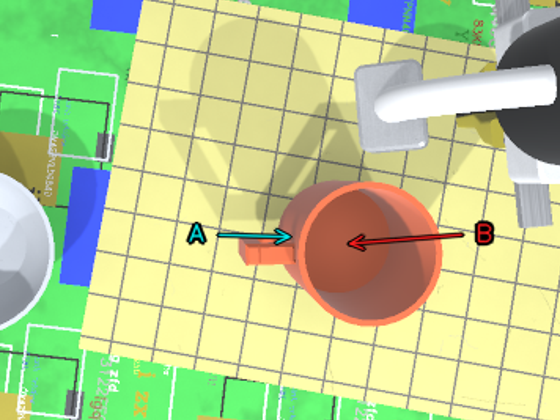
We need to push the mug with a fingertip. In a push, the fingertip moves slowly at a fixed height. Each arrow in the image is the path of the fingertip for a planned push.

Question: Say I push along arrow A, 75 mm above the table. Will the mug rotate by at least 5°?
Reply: No.
